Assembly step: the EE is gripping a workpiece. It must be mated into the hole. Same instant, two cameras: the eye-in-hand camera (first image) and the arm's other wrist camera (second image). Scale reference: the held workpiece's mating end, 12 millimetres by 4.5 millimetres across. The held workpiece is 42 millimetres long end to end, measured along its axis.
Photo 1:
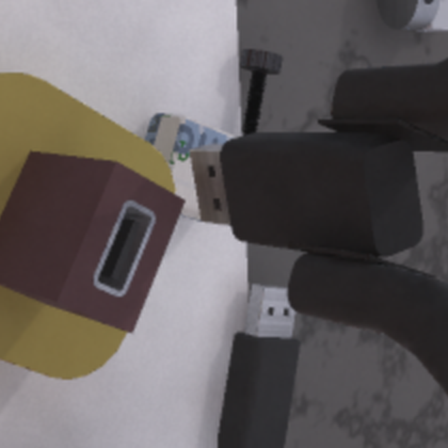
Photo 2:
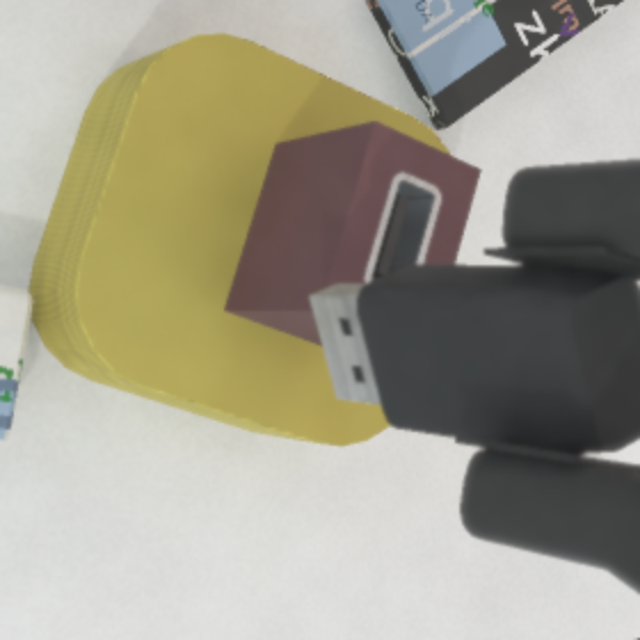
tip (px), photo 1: [205, 182]
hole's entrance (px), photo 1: [124, 248]
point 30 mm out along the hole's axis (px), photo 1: [256, 278]
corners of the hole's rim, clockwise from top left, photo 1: [128, 204], [152, 217], [121, 292], [96, 281]
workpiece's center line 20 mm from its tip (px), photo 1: [283, 189]
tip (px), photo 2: [338, 340]
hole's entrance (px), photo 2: [403, 237]
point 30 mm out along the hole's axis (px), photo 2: [561, 224]
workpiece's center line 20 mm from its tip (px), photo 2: [454, 350]
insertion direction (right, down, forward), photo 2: [-0.51, 0.03, 0.86]
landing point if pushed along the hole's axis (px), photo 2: [319, 340]
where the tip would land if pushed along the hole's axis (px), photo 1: [188, 180]

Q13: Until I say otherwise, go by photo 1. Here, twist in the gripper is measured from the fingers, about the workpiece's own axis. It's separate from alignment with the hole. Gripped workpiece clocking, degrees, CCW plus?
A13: +29°

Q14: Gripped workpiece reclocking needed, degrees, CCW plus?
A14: -29°

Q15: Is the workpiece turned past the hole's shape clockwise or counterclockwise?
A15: counterclockwise

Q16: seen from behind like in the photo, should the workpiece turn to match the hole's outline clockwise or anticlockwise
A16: clockwise

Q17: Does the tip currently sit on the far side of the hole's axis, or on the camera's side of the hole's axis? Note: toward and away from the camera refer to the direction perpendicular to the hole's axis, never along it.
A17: far side

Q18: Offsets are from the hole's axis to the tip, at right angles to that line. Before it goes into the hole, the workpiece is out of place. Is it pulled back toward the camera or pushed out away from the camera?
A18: Pushed out

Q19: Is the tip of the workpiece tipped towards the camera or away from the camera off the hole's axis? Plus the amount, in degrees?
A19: 6° away

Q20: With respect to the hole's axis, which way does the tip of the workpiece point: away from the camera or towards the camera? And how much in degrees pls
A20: 6° away

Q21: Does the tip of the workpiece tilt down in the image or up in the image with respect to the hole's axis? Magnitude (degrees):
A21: 1° down

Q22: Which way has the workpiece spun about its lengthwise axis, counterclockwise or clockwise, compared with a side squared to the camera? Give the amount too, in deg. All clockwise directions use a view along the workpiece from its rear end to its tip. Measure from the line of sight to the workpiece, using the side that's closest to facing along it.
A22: 17° counterclockwise

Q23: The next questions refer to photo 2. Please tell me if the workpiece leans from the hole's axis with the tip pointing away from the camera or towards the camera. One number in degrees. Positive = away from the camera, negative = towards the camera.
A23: -6

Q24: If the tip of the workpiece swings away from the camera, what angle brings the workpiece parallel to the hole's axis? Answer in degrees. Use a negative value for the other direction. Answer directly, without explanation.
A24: 6
